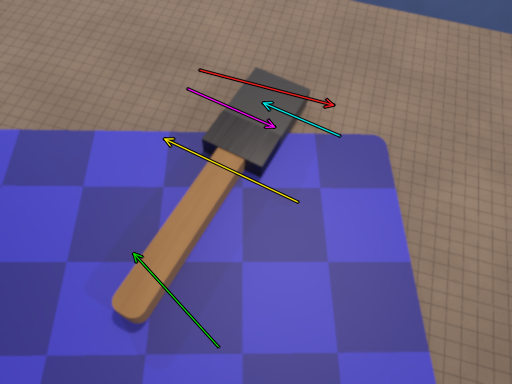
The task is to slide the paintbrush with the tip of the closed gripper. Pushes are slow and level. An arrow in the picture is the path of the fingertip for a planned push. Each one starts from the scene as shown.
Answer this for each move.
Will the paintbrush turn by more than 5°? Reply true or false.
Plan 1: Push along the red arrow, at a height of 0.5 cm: true
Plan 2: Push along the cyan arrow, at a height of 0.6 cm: true
